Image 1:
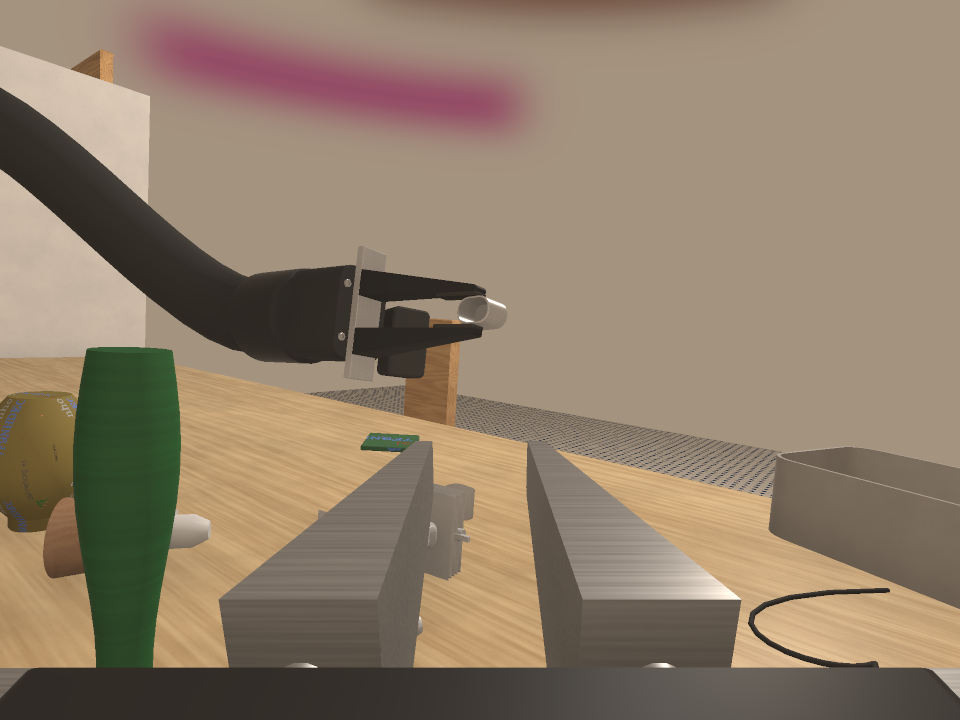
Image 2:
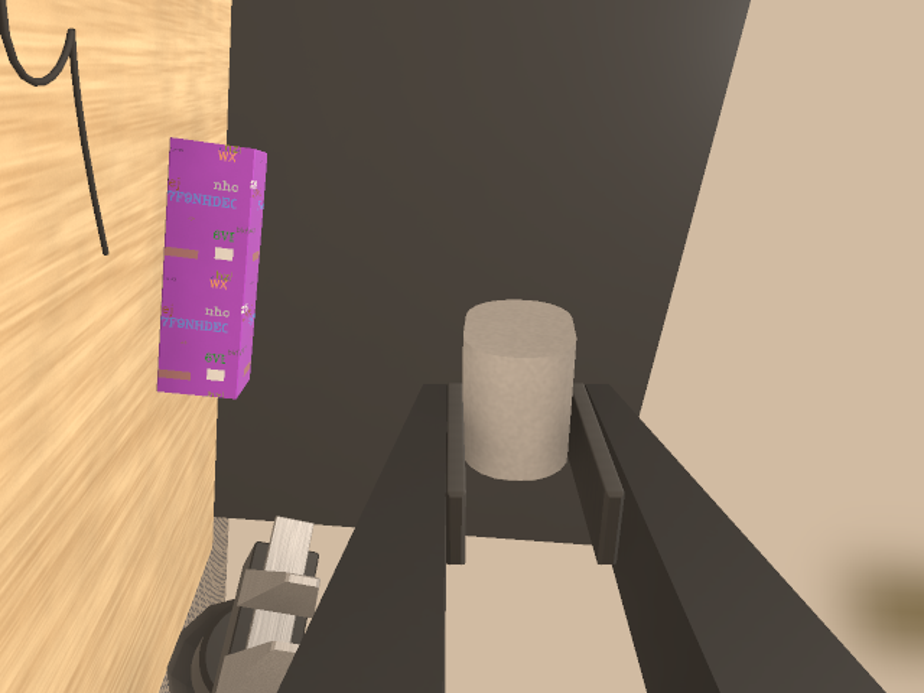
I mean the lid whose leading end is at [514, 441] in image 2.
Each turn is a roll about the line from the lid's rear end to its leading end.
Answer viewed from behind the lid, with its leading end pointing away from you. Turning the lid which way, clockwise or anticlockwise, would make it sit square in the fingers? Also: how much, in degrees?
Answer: 4 deg anticlockwise
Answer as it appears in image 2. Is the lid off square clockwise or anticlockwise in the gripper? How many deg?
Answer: 4 deg clockwise
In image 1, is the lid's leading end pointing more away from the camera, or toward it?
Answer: toward
